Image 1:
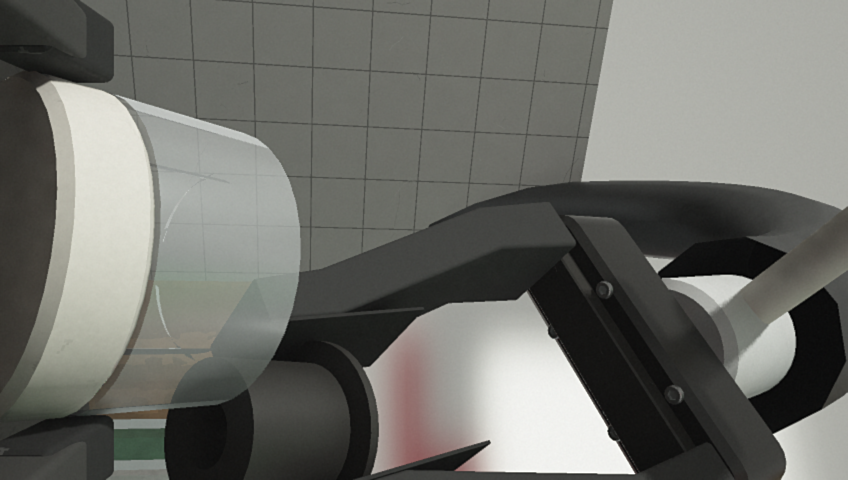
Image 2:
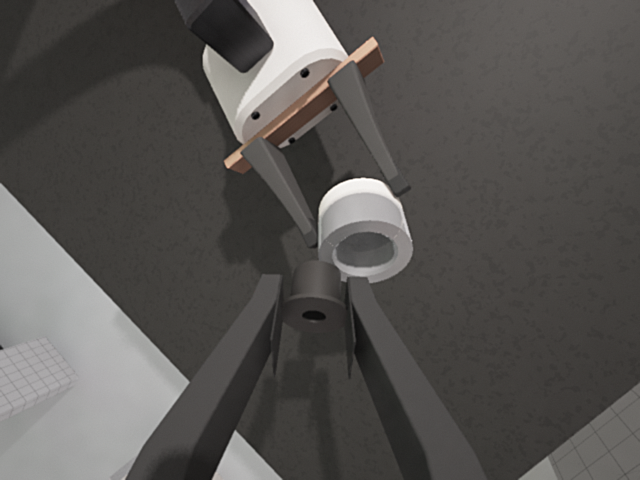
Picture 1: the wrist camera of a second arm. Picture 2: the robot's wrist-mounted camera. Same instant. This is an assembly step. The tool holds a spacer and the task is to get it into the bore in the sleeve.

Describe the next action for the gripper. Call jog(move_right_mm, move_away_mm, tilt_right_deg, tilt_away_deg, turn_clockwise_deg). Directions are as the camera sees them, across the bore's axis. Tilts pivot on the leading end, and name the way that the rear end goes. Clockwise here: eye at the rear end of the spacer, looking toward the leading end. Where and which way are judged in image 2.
jog(24.2, -12.2, 4, -2, 0)
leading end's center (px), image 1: [206, 433]
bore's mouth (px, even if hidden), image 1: [209, 265]
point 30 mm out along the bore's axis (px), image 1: [339, 279]
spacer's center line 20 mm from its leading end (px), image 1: [300, 429]
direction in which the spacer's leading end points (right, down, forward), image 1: [-0.62, -0.19, -0.76]
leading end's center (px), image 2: [317, 275]
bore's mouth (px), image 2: [365, 255]
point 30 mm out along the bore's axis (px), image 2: [372, 308]
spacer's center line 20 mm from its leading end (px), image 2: [314, 309]
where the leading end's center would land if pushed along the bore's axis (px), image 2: [317, 273]
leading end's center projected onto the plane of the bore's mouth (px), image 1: [199, 433]
